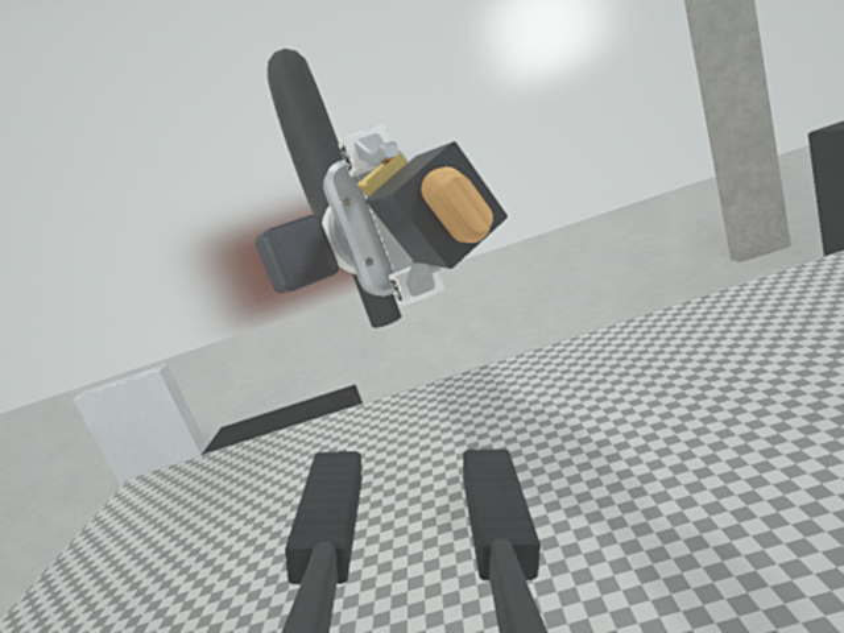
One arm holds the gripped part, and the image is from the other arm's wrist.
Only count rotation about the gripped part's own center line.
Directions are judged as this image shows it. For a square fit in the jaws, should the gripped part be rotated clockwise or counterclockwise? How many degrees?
clockwise, 20°

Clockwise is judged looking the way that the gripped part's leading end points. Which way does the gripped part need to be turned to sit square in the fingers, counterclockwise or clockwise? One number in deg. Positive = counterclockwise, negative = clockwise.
+20

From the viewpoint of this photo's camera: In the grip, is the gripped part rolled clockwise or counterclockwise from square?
counterclockwise
